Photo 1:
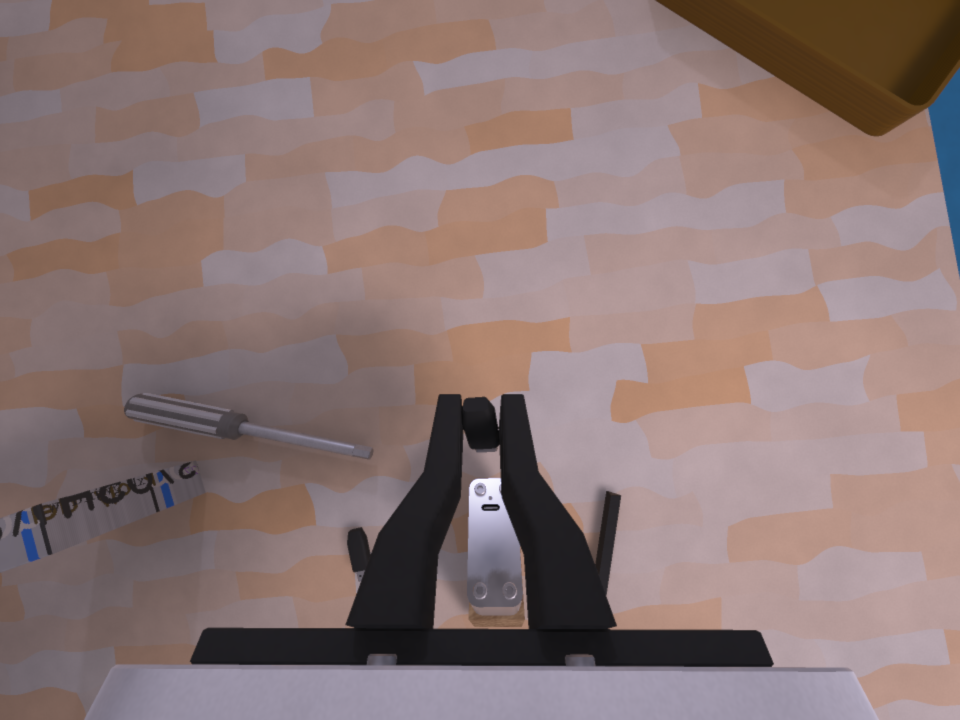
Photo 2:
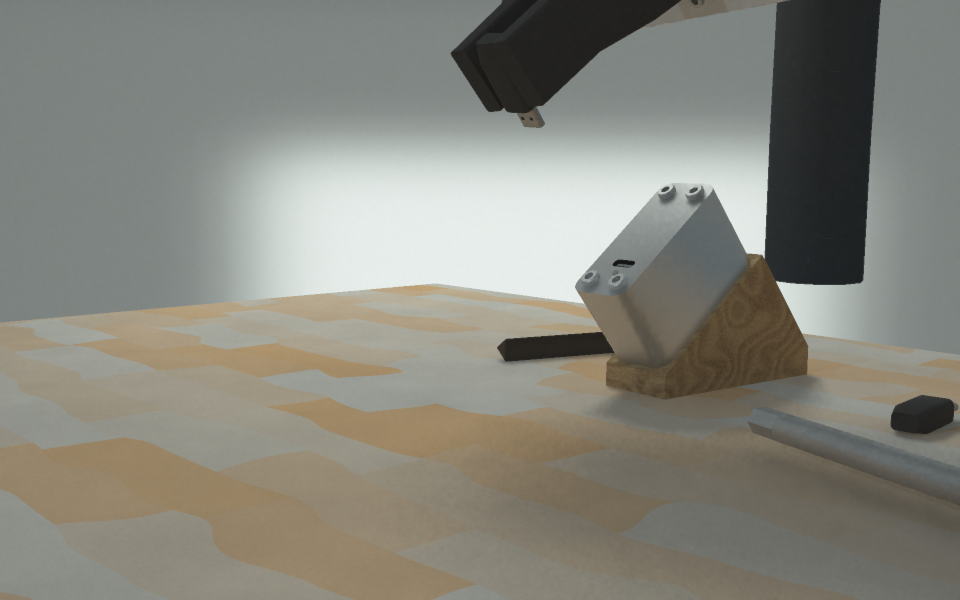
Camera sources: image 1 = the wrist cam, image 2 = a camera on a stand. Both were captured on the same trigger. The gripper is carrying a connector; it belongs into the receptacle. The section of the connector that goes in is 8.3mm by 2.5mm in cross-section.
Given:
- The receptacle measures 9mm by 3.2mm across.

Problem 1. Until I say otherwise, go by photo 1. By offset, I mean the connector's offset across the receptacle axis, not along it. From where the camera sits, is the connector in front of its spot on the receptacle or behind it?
behind

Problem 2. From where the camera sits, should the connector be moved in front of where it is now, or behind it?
in front

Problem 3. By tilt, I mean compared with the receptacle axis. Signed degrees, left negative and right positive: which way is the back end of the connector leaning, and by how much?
-4°

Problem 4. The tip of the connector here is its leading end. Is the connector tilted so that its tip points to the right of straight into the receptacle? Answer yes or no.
yes
